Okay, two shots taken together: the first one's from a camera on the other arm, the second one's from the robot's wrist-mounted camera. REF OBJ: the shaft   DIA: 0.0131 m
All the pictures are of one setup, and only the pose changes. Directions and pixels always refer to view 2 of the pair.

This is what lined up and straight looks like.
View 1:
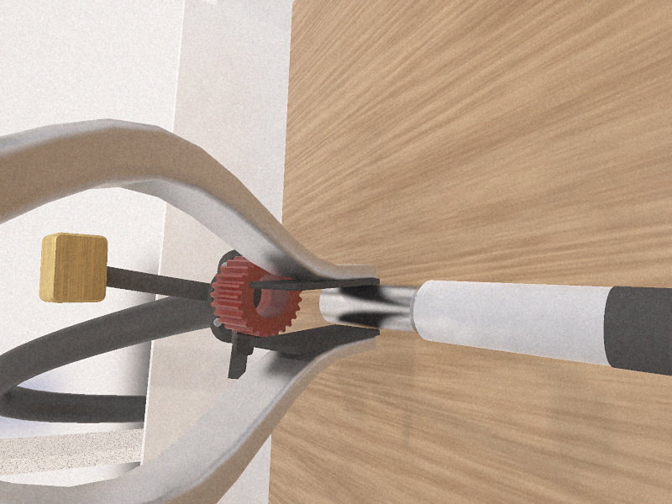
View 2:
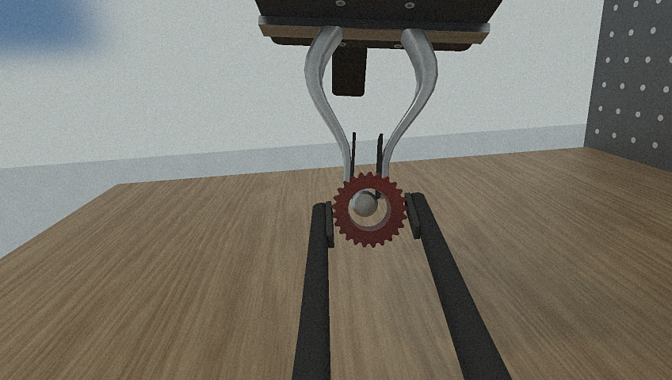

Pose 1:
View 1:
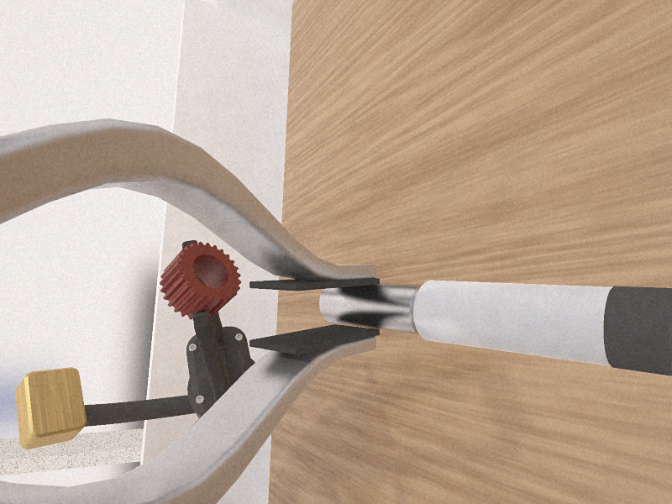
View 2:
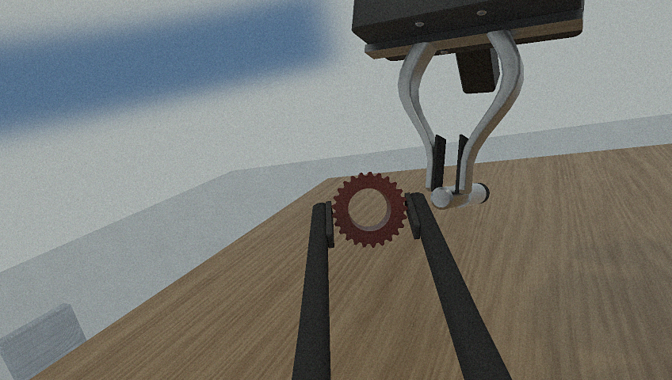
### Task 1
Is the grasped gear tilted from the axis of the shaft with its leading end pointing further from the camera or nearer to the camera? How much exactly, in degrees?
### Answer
31 deg further
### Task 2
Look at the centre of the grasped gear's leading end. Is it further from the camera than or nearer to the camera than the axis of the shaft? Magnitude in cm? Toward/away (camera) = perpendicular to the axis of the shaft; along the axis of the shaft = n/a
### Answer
0.8 cm further
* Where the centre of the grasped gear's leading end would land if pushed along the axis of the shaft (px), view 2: [426, 199]
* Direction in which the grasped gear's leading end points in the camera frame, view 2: [0.04, -0.01, 1.00]

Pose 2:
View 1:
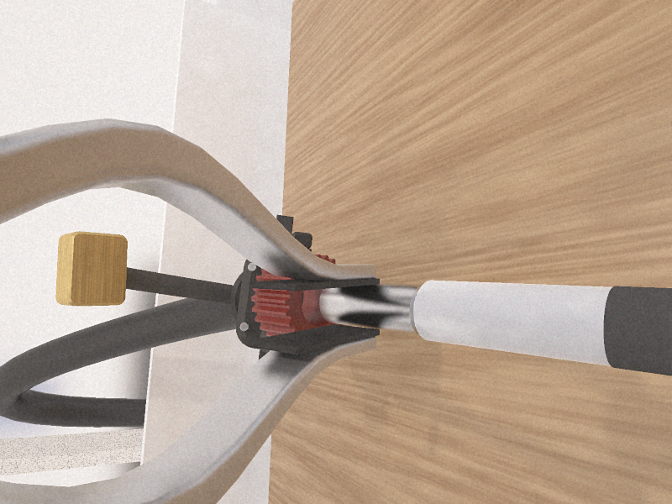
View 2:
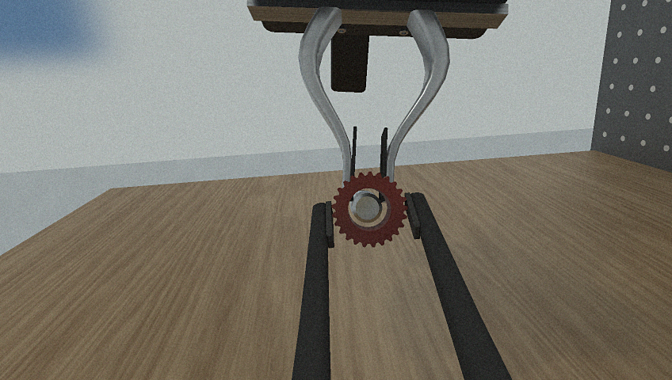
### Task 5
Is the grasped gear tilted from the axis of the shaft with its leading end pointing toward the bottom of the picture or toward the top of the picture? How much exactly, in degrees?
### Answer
0 deg
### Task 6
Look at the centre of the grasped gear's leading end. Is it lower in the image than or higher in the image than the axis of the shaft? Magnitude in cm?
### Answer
0.0 cm
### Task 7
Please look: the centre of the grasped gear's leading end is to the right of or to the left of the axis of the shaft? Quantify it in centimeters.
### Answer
0.0 cm
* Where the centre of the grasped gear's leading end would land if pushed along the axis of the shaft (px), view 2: [367, 207]
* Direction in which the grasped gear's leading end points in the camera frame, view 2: [0.04, 0.01, 1.00]

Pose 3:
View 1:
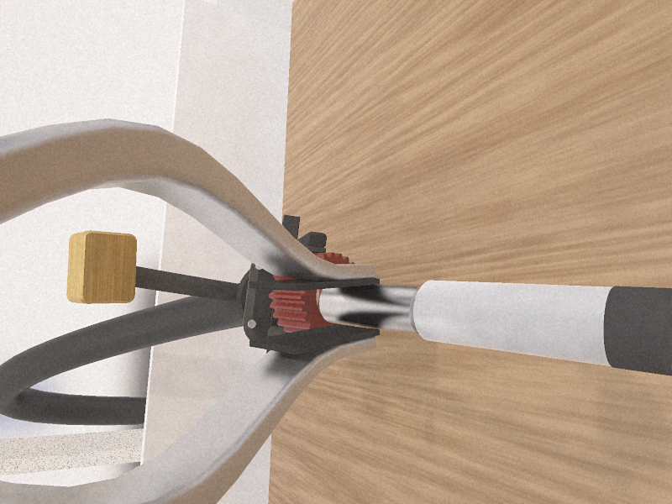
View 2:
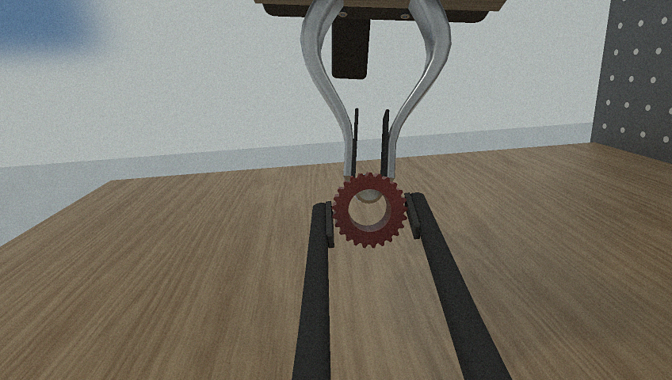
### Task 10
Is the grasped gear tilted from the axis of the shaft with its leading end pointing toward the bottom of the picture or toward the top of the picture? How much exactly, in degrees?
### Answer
3 deg up
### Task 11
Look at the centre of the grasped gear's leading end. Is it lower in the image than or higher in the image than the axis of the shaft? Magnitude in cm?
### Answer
0.7 cm lower
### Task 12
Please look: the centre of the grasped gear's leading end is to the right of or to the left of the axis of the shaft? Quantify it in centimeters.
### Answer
0.1 cm left
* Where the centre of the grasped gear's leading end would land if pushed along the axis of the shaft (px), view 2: [366, 205]
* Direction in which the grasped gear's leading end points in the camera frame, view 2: [0.02, -0.05, 1.00]
